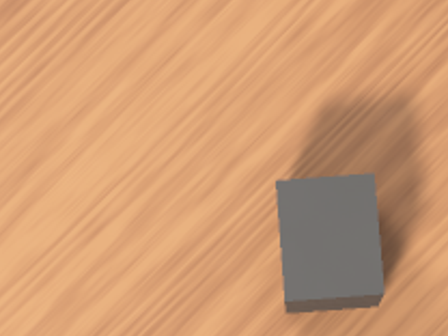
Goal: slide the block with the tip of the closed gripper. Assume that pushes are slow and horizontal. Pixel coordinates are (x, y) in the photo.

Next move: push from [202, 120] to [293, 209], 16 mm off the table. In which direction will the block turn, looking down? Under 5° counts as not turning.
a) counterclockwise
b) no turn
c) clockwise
b
